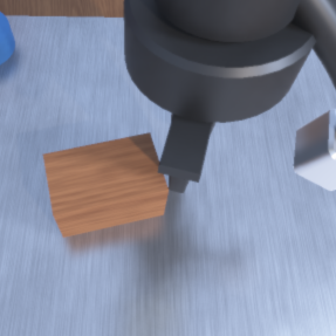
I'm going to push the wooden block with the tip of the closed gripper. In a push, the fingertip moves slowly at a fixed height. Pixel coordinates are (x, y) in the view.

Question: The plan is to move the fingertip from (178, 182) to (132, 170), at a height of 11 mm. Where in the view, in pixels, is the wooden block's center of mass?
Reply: (105, 185)

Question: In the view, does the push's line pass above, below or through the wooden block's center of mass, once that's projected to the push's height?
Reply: Above it

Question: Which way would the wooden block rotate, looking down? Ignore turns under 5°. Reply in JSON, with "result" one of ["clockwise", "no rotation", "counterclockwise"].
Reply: {"result": "counterclockwise"}
